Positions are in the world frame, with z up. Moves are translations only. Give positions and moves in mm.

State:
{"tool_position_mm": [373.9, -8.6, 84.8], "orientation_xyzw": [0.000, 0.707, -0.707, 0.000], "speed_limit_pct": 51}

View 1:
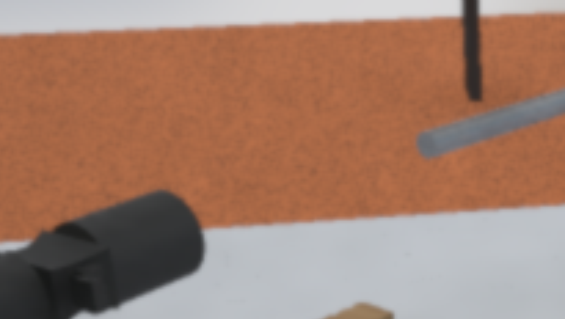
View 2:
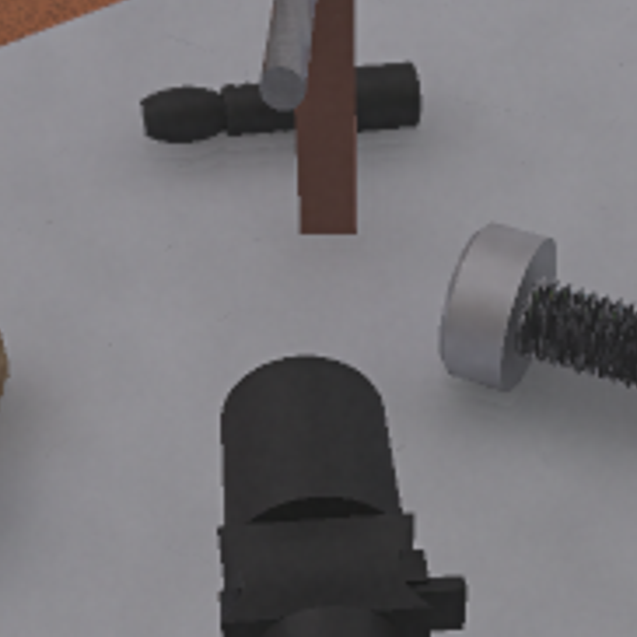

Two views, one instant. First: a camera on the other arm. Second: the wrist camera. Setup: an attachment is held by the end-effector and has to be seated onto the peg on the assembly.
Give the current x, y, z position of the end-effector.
[373.9, -8.6, 84.8]
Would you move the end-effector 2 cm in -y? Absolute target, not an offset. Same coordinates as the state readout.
[373.9, -28.6, 84.8]
